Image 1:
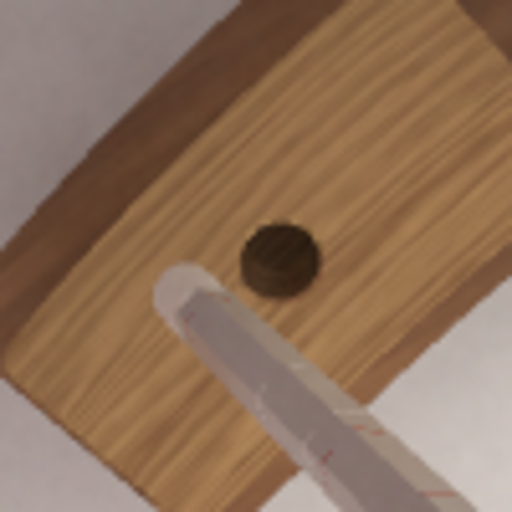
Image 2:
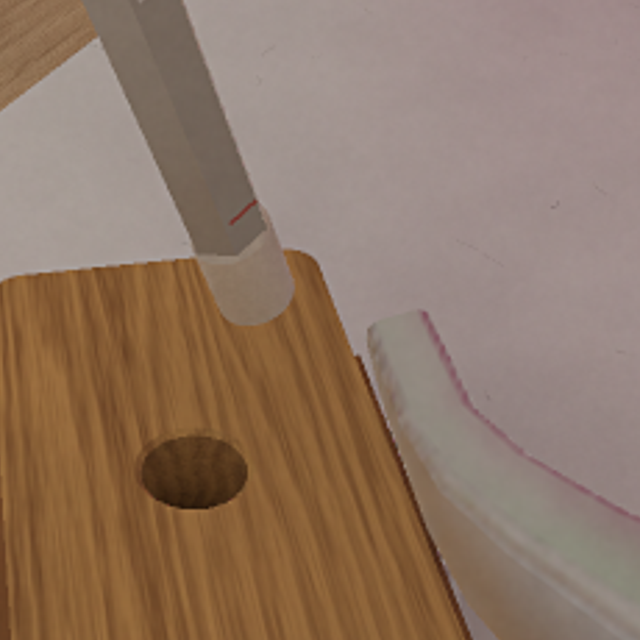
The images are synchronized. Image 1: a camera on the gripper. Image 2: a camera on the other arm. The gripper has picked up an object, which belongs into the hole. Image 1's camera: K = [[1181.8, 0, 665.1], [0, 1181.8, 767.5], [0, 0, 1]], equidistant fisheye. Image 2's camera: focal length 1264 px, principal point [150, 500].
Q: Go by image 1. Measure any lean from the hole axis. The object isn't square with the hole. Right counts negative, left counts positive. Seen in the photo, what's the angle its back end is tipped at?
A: -20°

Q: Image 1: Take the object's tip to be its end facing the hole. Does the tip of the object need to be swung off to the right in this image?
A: Yes.

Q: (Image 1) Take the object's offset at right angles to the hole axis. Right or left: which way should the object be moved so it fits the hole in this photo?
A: right

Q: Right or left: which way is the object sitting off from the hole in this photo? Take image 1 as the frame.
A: left

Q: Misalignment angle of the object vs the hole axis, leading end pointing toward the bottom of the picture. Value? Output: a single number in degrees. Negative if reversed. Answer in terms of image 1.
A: -8
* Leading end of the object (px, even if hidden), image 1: [181, 292]
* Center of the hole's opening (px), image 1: [279, 262]
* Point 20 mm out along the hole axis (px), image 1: [277, 284]
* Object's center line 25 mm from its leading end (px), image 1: [226, 335]
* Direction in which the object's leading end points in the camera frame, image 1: [-0.59, -0.58, 0.56]
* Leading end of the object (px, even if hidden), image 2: [257, 298]
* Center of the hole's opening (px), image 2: [194, 467]
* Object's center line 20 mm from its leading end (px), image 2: [216, 198]
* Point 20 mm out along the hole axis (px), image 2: [192, 352]
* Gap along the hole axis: 18.3 mm
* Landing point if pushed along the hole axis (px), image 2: [254, 401]
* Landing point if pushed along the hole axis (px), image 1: [191, 271]
